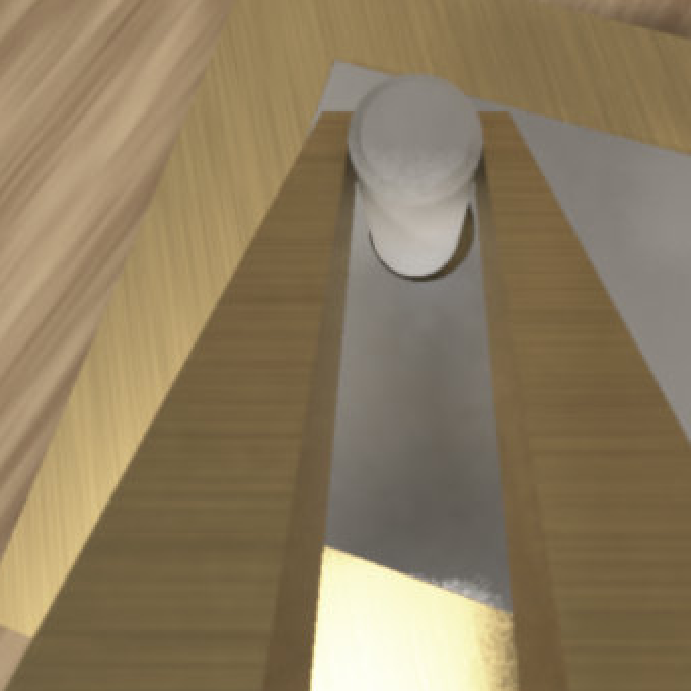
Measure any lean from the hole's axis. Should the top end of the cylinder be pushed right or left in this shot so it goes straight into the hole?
Left.
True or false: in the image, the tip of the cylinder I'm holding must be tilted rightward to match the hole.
True
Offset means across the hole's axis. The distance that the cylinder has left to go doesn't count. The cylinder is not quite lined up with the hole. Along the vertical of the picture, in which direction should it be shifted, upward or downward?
Upward
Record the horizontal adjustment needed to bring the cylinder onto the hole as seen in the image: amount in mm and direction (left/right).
1.5 mm right
